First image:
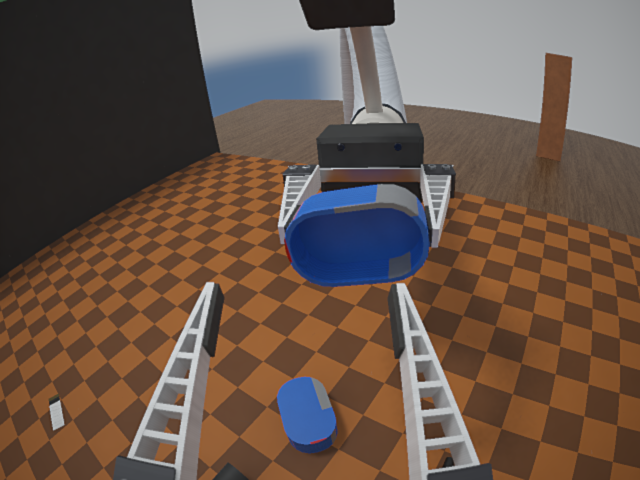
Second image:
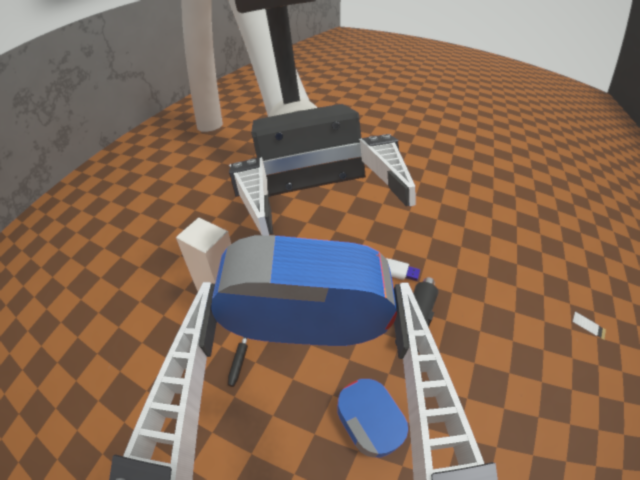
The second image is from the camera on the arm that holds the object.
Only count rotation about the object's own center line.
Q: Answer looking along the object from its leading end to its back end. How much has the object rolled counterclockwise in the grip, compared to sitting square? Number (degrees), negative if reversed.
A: 8.2

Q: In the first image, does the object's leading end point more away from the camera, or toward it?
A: Toward
